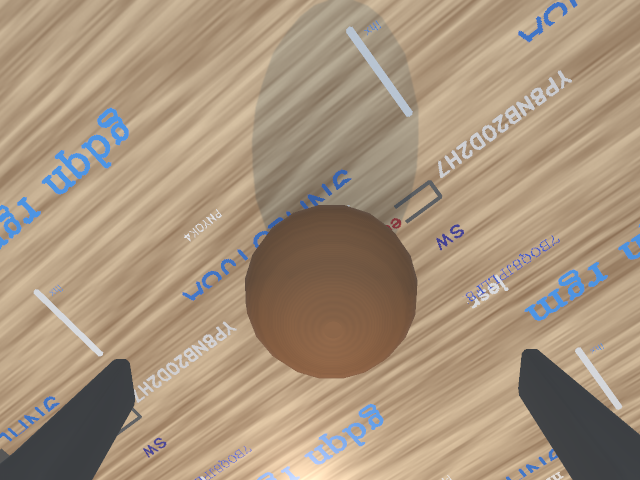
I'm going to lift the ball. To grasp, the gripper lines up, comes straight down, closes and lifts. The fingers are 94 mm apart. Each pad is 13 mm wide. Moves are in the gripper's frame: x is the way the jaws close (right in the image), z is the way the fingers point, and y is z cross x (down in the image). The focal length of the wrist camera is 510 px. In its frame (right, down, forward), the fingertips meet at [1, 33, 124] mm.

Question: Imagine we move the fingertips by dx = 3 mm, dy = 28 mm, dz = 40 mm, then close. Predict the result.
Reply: It slips out as the fingers close.
